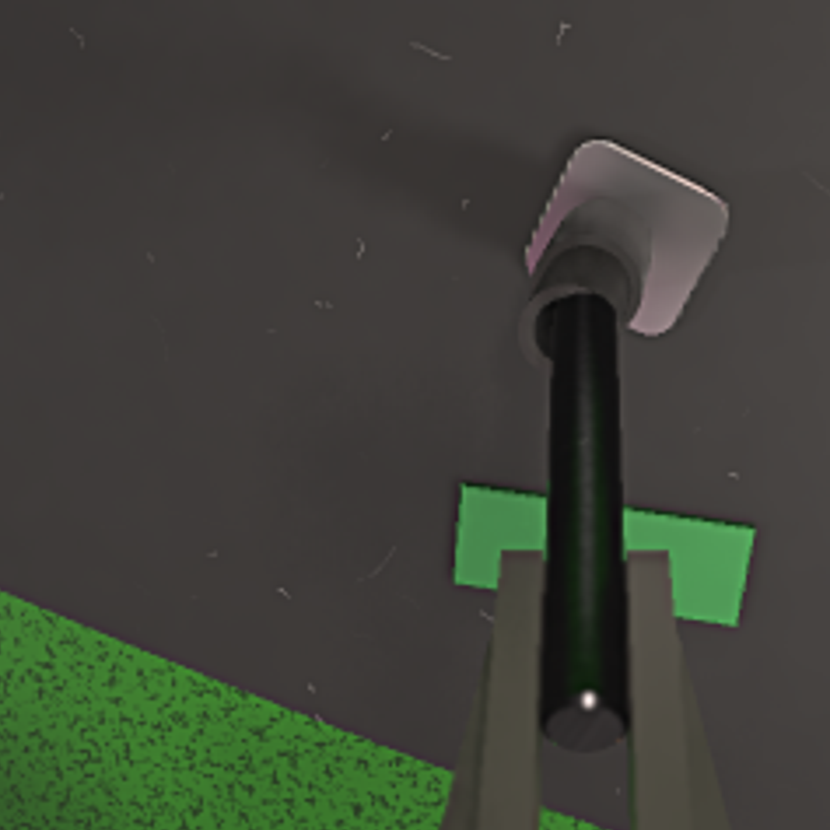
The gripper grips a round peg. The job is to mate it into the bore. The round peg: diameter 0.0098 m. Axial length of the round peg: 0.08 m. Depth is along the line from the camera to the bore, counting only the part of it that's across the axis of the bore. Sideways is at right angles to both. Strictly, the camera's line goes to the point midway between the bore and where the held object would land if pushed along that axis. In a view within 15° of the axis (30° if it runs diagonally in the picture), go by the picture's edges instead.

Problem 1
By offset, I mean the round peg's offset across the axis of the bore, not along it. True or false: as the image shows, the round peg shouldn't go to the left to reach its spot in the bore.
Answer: False

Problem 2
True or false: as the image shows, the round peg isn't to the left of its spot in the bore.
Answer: True

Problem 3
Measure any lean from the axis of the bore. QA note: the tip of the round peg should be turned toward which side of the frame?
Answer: Right

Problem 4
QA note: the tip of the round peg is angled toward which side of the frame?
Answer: Left

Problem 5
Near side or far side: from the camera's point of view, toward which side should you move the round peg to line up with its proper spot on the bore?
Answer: Far side

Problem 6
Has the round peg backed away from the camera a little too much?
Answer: No

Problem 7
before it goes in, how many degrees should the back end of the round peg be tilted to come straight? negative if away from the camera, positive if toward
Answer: +14°

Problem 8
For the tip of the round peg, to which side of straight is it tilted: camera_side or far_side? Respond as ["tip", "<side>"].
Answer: ["tip", "camera_side"]
